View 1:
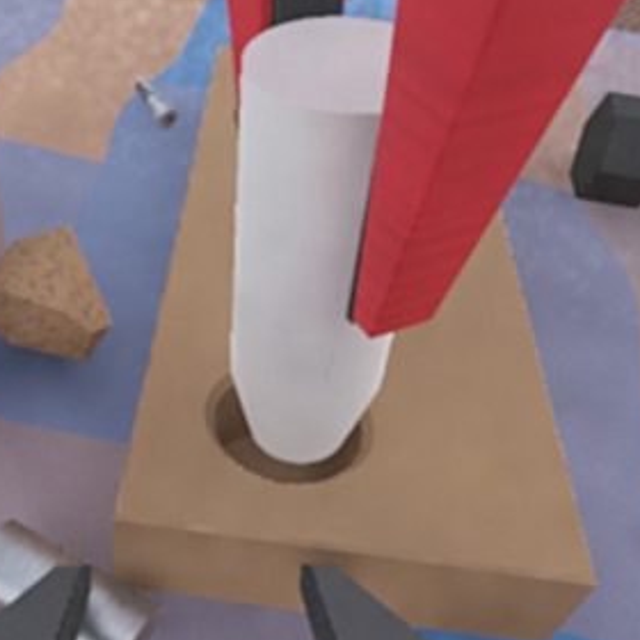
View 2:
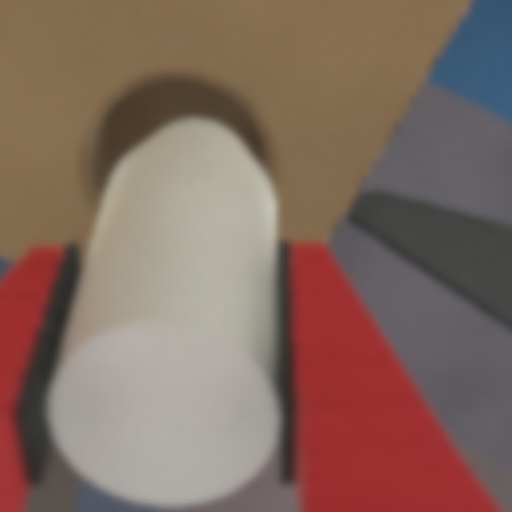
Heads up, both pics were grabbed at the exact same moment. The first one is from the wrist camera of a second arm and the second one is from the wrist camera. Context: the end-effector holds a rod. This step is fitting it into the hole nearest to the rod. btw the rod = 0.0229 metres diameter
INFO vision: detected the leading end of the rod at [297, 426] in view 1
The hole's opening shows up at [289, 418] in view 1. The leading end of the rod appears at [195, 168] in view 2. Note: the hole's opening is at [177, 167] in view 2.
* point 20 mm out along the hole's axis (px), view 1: [312, 327]
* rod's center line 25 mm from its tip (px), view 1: [313, 308]
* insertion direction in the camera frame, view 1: [-0.08, 0.64, 0.77]
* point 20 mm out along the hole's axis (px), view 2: [168, 219]
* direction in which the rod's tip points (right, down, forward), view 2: [-0.01, -0.44, 0.90]
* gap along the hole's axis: 1 mm
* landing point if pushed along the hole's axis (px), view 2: [195, 167]
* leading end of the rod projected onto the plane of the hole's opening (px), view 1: [296, 429]

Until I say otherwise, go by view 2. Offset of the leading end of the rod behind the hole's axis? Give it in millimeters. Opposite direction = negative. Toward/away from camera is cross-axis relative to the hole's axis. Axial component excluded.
0

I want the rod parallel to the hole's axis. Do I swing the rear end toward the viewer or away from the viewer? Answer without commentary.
toward

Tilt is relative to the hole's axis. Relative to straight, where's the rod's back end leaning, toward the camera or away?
It's leaning away from the camera.

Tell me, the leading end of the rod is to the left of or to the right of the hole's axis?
right

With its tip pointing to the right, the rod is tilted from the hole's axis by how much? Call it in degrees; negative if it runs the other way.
0
